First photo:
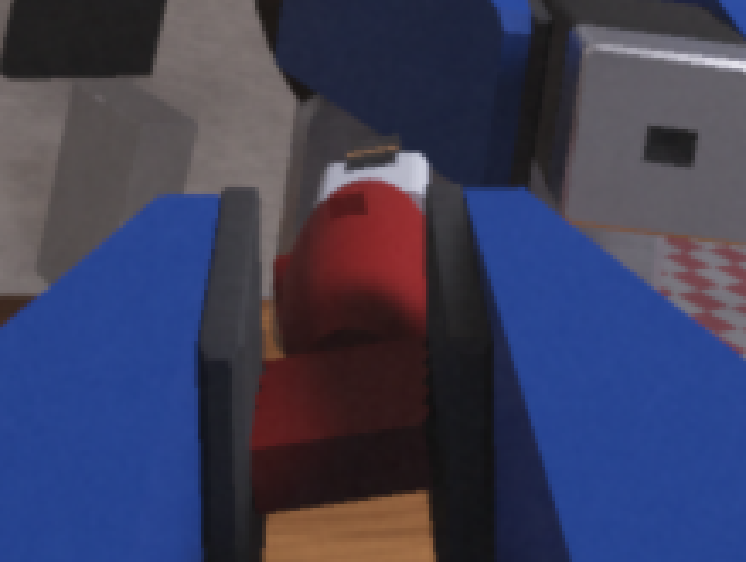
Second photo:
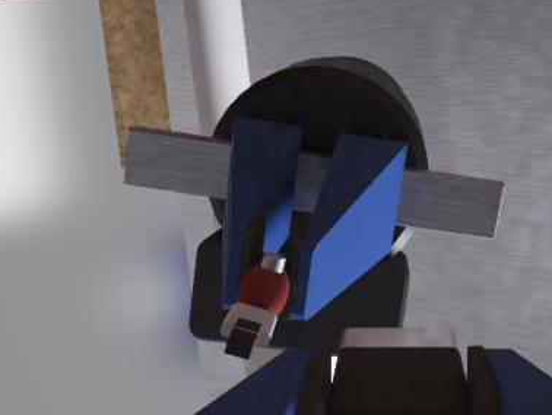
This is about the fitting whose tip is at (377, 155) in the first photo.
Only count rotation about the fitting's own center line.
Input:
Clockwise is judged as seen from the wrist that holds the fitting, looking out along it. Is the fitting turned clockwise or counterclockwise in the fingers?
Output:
counterclockwise
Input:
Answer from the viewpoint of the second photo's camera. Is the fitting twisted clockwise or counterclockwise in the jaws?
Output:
clockwise
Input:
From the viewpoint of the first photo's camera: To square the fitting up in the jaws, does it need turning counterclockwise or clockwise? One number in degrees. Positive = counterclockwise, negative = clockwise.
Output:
-8
